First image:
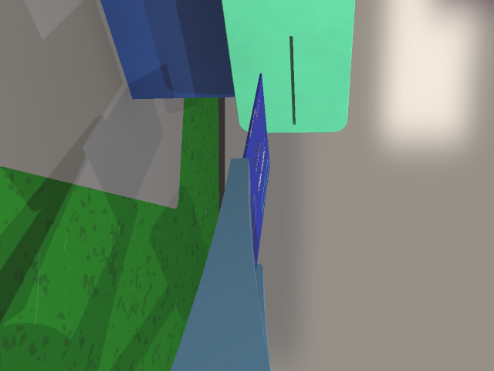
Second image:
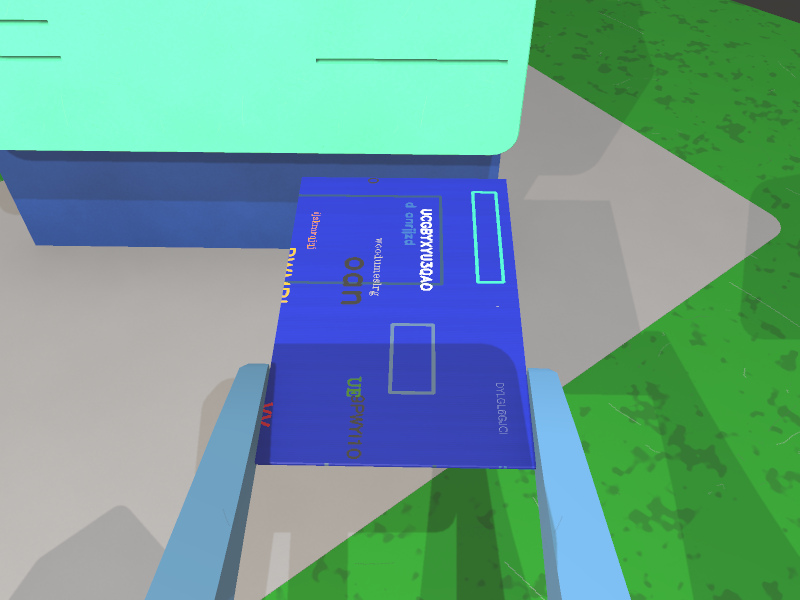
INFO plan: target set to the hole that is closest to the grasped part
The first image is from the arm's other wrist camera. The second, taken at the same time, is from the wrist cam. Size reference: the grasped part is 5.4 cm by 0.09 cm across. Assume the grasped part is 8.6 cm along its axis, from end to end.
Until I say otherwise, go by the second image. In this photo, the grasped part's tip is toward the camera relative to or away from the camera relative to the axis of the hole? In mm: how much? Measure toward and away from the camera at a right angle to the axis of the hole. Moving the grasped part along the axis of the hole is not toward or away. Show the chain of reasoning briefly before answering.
The second image: leading end at (403, 178), hole at (411, 61)
The first image: leading end at (265, 123), hole at (292, 84)
Let g be the gap along the axis, d the offset away from the second image's camera, and s the offset to the right in the second image
s ≈ -1.1 mm
In the second image it looks 29.7 mm out along the axis: 0.52 g + 0.85 d = 29.7
In the first image it looks -11.5 mm across the axis (right is positive): -1.0 d + 0.09 s = -11.5
Solving: g = 38.5 mm, d = 11.4 mm
=> away, 11.4 mm

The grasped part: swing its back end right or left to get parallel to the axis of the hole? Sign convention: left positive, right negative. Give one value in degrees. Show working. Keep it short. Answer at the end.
Leading end at (403, 178)
50 mm back along its center line: (399, 323)
If it were straight, that would be at (398, 323)
The difference has a component of 0.5 px right
At about 4.5 px/mm, that's 0.5 / 4.5 = 0.1 mm
Its back end leans asin(0.1 / 50) = 0° that way
=> 0

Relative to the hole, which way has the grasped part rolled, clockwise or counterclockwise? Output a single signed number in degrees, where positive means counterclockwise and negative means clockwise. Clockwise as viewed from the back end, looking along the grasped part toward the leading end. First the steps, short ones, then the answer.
Across its leading end, its midline runs from (307, 177) to (500, 179)
Matched to the hole, that would run from (307, 177) to (500, 179)
So it's rolled about 0°
=> 0
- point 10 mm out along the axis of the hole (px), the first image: (291, 93)
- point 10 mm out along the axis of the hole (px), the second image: (411, 81)
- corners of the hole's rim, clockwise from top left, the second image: (317, 58), (505, 59), (505, 65), (318, 63)
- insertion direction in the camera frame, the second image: [0.03, -0.74, 0.67]
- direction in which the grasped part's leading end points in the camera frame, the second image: [0.02, -0.74, 0.67]
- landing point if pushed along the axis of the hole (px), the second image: (406, 96)
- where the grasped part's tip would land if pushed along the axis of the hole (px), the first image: (271, 82)
